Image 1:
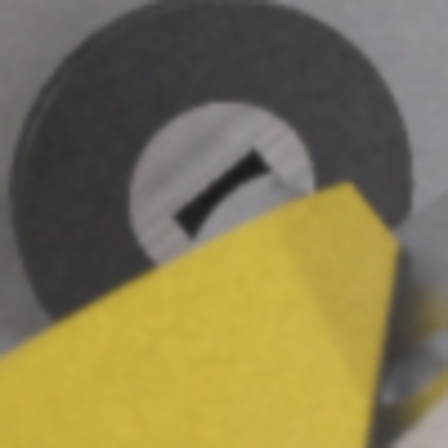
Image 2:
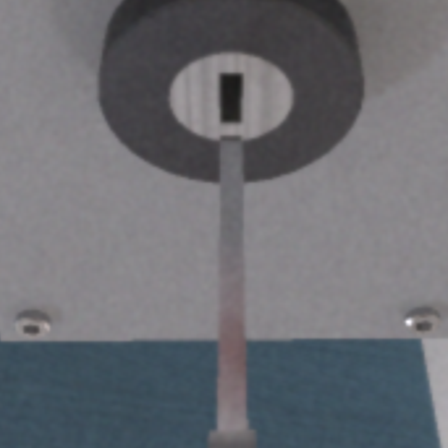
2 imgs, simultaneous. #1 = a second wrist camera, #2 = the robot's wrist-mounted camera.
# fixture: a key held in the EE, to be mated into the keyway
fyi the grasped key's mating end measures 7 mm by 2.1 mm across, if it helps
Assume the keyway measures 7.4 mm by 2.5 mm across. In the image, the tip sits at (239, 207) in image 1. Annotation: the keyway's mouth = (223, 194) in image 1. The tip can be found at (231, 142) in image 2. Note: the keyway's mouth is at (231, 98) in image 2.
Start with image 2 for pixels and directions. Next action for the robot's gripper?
It's lined up and straight, so push it straight in.
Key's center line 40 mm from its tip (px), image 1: (396, 349)
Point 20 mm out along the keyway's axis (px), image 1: (278, 245)
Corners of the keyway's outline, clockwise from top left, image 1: (170, 216), (254, 146), (275, 172), (192, 242)
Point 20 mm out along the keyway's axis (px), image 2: (231, 258)
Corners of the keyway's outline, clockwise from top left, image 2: (218, 73), (243, 72), (242, 122), (219, 122)
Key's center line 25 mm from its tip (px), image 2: (232, 380)
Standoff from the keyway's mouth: 6 mm
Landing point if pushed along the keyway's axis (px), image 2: (231, 98)
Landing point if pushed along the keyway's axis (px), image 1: (224, 193)
